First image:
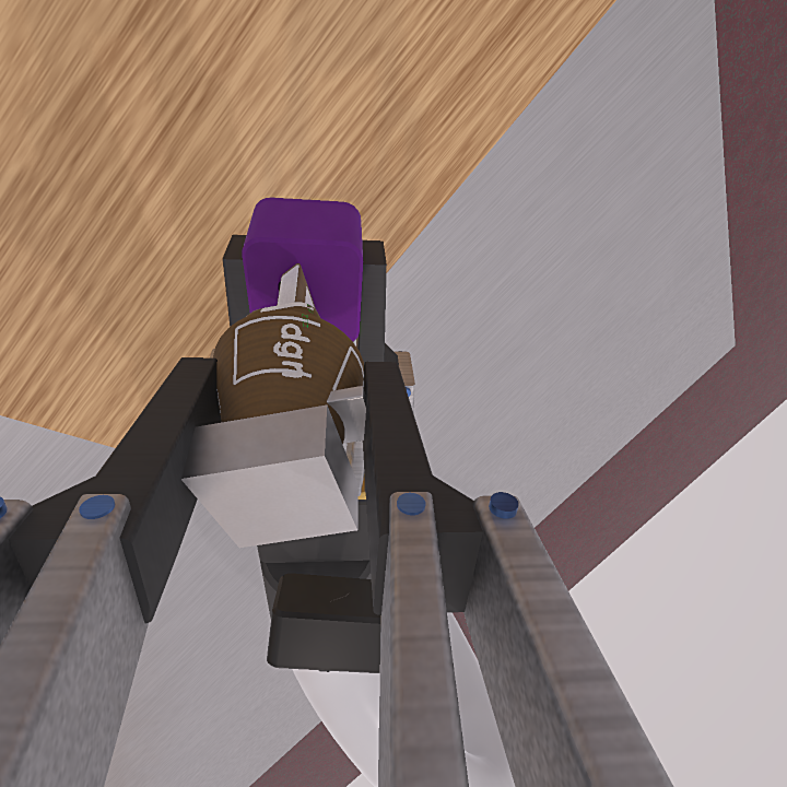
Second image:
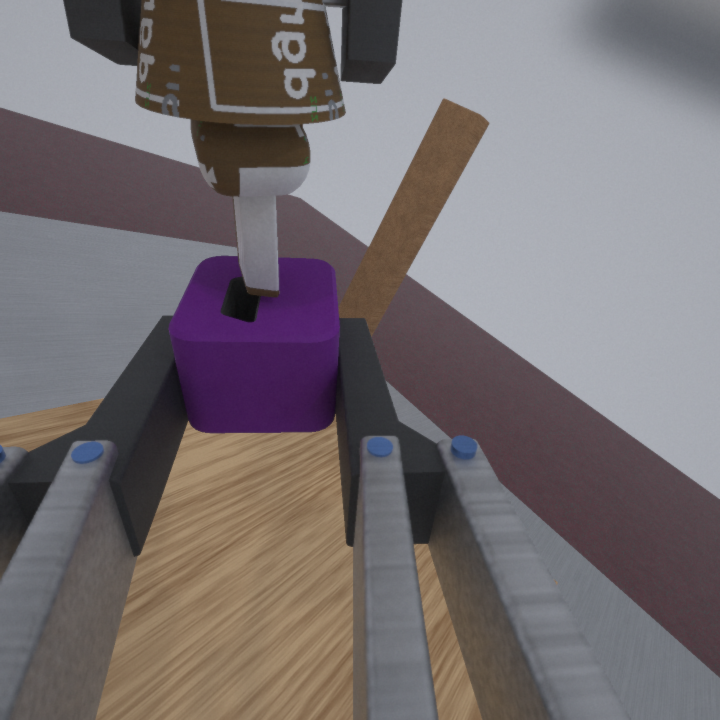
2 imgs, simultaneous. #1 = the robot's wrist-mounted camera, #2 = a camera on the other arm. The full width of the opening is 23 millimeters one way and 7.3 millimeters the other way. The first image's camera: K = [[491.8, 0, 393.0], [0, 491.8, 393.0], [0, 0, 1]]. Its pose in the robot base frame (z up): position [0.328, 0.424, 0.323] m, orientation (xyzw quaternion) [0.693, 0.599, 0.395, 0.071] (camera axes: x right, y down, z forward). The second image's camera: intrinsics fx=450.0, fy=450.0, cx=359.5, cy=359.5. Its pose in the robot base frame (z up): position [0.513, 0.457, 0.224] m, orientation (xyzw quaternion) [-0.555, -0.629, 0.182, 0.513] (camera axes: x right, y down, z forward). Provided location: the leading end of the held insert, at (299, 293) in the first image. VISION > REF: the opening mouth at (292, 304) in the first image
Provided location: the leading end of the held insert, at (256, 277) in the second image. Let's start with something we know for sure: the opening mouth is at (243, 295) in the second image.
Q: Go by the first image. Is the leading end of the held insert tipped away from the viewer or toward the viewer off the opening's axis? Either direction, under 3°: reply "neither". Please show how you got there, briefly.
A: If it were straight, the held insert would be seen about 34° from end-on
It's seen about 35° from end-on
Its back end leans 35 - 34 = 1° away from the viewer, so its leading end points toward the viewer
Final answer: neither
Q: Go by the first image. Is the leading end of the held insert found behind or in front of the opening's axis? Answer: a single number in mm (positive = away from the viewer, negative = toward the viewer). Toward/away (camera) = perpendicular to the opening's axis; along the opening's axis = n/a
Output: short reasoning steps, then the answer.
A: The first image: leading end at (299, 293), opening at (292, 304)
The second image: leading end at (256, 277), opening at (243, 295)
Let g be the gap along the axis, d the offset away from the first image's camera, and s the offset to the right in the first image
s ≈ 1.9 mm
In the first image it looks -3.8 mm out along the axis: 0.59 g + 0.81 d - 0.01 s = -3.8
In the second image it looks 4.1 mm out along the axis: 0.88 g - 0.46 d - 0.15 s = 4.1
Solving: g = 1.8 mm, d = -6.0 mm
Final answer: -6.0
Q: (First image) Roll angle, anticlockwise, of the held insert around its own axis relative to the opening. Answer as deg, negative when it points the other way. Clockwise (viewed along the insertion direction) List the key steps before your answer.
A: Across its leading end, its midline runs from (289, 295) to (309, 292)
Matched to the opening, that would run from (289, 293) to (310, 294)
So it's rolled about 15° anticlockwise
Final answer: +15
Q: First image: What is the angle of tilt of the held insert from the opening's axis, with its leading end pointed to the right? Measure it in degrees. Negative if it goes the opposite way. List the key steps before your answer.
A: Leading end at (299, 293)
50 mm back along its center line: (287, 408)
If it were straight, that would be at (287, 407)
The difference has a component of 0.7 px to the right
At about 4.08 px/mm, that's 0.7 / 4.08 = 0.2 mm
Its back end leans asin(0.2 / 50) = 0° that way
Final answer: 0
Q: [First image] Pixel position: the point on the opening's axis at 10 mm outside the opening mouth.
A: (290, 323)
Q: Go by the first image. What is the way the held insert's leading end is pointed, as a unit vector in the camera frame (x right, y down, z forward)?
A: [-0.07, -0.71, 0.70]
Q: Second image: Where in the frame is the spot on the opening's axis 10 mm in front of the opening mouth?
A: (239, 256)
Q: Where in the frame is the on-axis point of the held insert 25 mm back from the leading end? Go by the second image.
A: (249, 171)
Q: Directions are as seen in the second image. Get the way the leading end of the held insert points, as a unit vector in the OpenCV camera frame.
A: [-0.07, 0.80, 0.60]
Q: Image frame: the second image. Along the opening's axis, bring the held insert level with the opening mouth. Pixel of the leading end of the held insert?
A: (257, 284)
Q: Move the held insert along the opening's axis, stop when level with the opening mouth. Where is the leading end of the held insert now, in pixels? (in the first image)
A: (300, 290)
